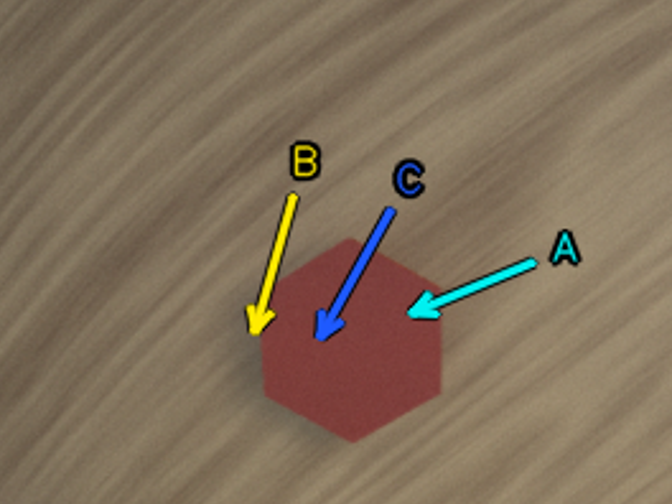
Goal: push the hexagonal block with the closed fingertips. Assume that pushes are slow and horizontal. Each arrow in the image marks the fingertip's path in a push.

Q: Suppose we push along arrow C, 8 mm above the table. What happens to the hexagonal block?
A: It slides, and turns counterclockwise by about 30° (seen from above).
